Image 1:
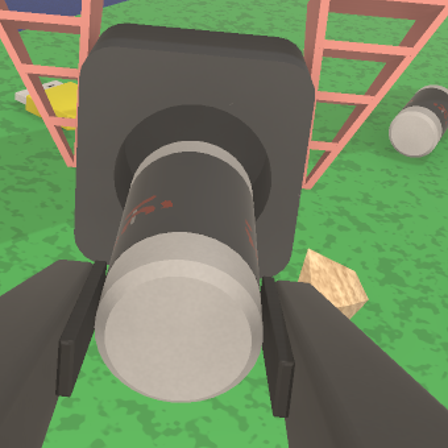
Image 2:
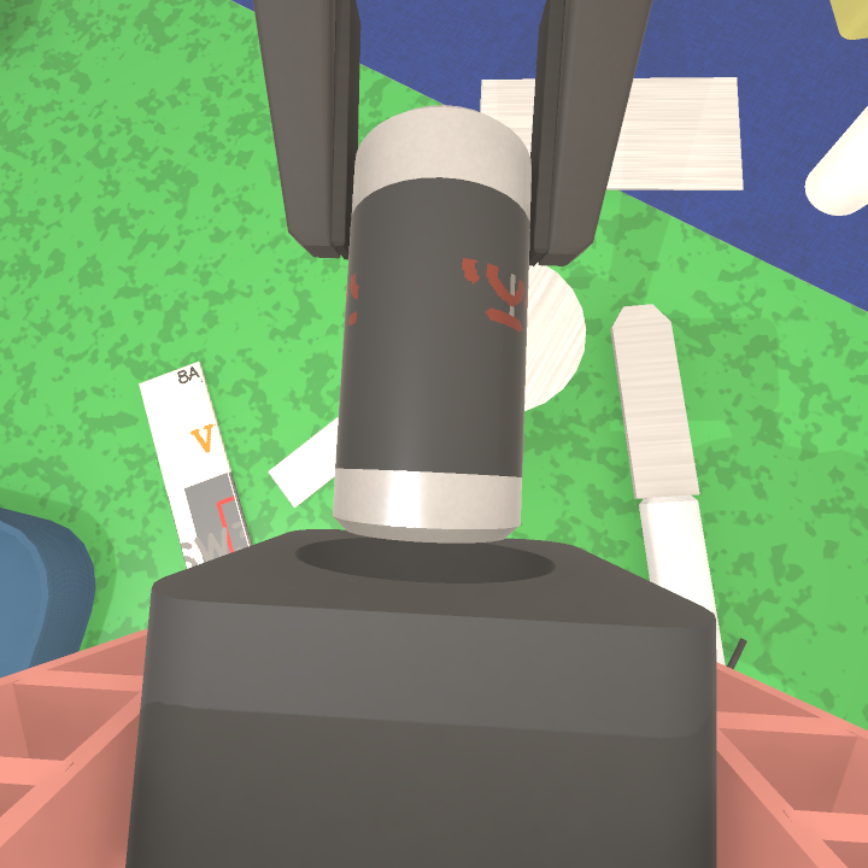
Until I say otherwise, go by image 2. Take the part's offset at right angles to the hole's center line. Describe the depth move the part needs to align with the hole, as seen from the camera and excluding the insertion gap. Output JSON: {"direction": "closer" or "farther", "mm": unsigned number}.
{"direction": "closer", "mm": 3}
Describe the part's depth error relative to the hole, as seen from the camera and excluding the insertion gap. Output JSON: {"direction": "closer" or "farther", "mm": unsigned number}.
{"direction": "farther", "mm": 3}
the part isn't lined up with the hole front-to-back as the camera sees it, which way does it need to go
forward, toward the camera
